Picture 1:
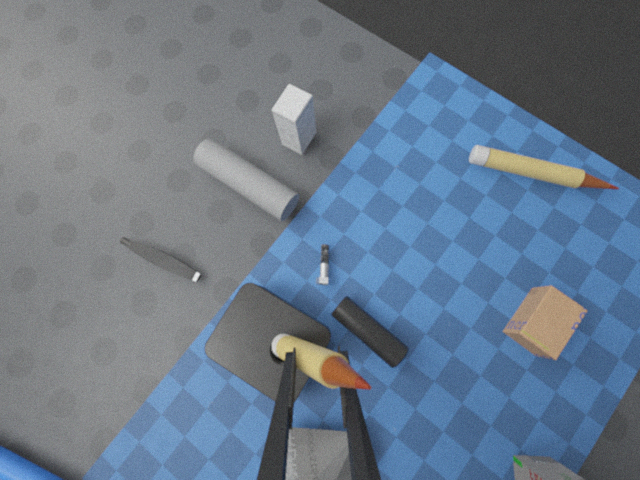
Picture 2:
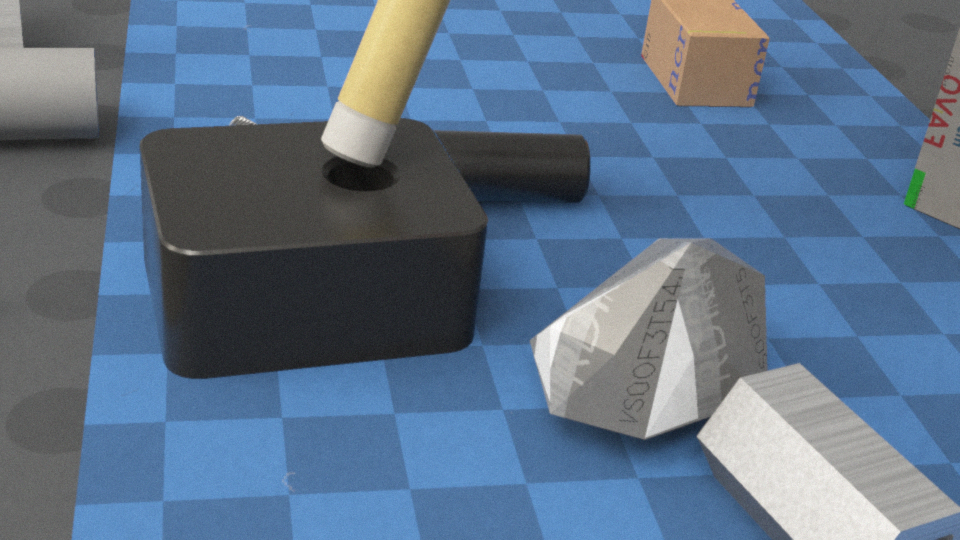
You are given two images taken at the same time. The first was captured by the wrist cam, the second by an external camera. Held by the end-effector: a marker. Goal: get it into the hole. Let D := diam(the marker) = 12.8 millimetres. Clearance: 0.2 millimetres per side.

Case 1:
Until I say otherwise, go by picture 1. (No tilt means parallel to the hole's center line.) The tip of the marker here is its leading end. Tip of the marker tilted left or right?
Left
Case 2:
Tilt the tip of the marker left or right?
Right
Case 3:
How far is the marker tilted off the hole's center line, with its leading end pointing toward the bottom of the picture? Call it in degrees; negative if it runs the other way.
-3
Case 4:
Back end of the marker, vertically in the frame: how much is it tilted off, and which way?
3°, down
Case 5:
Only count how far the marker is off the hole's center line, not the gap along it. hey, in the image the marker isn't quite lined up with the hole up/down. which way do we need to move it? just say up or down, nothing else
down
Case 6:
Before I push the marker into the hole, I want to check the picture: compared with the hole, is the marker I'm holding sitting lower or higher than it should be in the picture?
higher
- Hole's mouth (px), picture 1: [283, 350]
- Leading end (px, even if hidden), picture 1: [282, 345]
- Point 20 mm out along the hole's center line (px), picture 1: [277, 355]
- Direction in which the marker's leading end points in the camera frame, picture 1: [-0.38, 0.14, 0.91]
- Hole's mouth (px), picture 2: [361, 172]
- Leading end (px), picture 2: [349, 155]
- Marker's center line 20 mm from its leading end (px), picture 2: [388, 62]
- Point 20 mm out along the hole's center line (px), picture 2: [367, 79]
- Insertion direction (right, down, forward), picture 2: [-0.10, 0.84, 0.53]
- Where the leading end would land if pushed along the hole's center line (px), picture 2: [348, 166]
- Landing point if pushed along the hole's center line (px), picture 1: [283, 344]
